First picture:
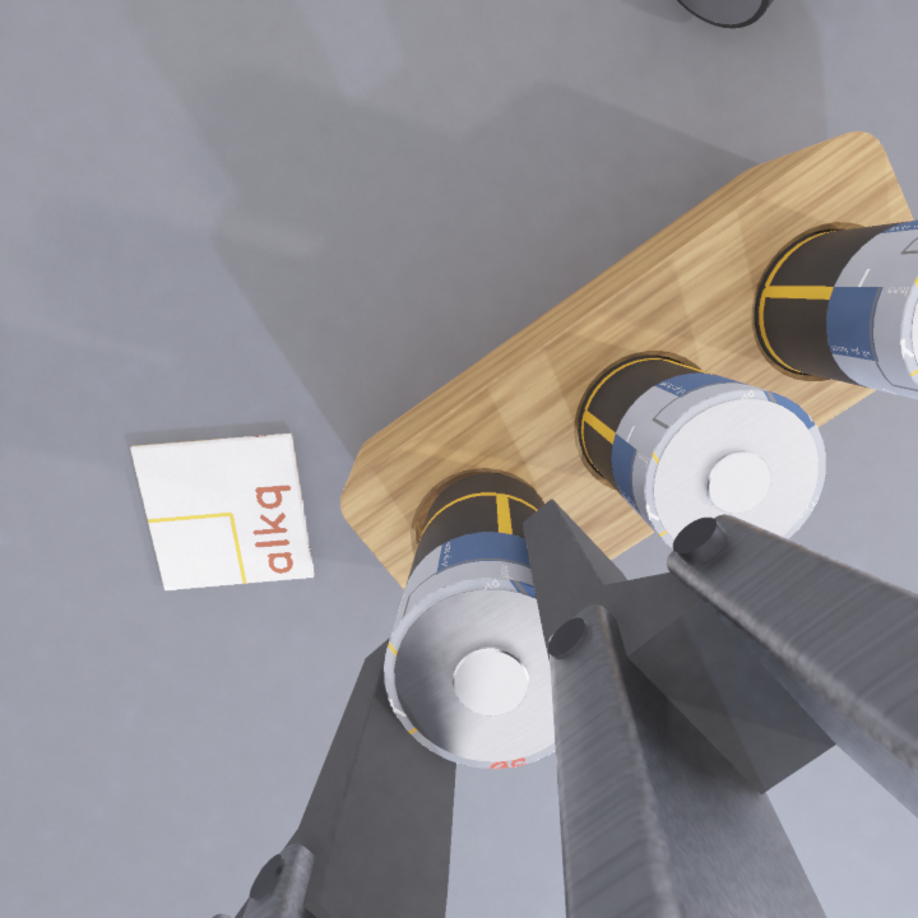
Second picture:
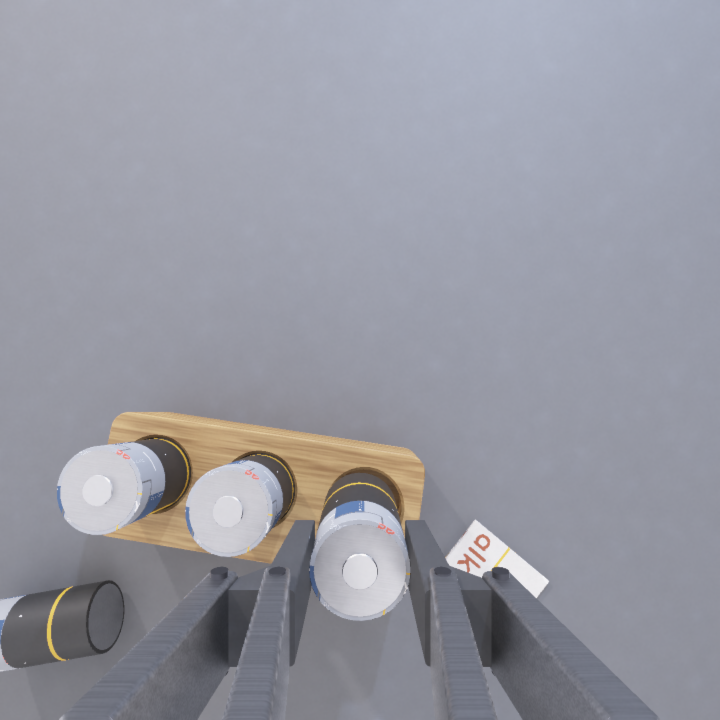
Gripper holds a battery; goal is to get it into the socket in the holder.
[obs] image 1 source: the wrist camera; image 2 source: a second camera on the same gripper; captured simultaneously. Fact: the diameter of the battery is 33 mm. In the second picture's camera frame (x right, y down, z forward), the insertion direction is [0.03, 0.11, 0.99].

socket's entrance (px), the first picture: x=481, y=535
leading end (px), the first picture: x=488, y=535
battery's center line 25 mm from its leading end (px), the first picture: x=489, y=577
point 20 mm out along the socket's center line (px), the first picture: x=489, y=571
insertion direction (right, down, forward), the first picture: [-0.05, -0.29, 0.96]
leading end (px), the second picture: x=360, y=508
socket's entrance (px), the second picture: x=364, y=507
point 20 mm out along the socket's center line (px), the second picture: x=363, y=517
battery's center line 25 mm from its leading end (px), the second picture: x=360, y=529
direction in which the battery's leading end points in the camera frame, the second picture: [0.00, 0.00, 1.00]
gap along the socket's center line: 2.9 mm
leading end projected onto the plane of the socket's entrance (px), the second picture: x=360, y=507
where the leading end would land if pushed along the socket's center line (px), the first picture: x=487, y=530
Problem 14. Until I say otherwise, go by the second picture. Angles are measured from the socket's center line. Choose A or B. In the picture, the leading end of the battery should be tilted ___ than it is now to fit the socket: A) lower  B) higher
A
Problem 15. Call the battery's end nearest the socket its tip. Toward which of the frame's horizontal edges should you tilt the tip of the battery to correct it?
Toward the bottom edge
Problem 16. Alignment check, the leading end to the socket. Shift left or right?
right
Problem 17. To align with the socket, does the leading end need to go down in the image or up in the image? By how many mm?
0.0 mm
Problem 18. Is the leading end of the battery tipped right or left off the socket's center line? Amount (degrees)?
1.8° left
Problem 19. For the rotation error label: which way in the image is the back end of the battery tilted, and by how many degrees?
Right, 1.8°
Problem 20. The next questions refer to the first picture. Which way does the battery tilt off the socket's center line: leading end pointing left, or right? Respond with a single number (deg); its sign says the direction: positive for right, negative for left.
4.7
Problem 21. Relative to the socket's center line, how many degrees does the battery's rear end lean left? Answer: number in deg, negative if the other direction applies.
4.7
